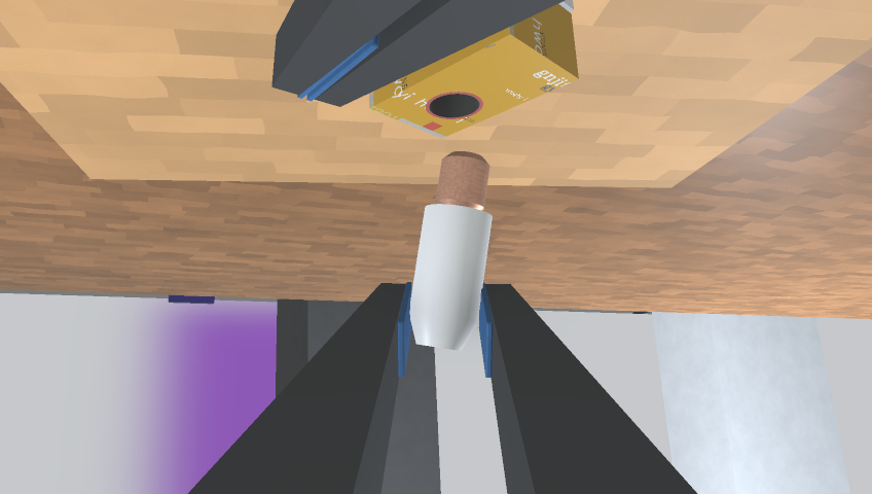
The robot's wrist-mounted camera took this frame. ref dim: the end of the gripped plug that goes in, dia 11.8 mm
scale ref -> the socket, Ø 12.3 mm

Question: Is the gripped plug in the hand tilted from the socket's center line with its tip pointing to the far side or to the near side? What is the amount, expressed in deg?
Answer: Near side, 6°

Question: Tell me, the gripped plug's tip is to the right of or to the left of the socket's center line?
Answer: Right

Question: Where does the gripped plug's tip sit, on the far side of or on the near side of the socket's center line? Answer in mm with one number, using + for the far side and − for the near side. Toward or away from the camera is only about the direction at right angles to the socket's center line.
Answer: 4

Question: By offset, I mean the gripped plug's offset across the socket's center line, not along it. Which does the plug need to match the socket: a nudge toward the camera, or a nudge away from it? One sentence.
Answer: It needs a nudge toward the camera.

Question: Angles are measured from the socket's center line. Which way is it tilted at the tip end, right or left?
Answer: right
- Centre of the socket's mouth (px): (454, 106)
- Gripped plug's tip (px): (466, 156)
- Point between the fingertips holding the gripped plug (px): (445, 305)
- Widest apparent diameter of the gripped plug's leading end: 34 px
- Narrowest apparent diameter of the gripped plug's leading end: 10 px
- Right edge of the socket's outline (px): (479, 104)
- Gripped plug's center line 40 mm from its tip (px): (442, 320)
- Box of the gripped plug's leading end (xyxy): [450, 151, 483, 161]
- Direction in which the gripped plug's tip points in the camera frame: [0.15, -0.98, 0.14]
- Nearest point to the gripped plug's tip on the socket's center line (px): (456, 150)
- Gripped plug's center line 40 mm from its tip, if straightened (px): (477, 320)
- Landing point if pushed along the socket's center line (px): (464, 112)
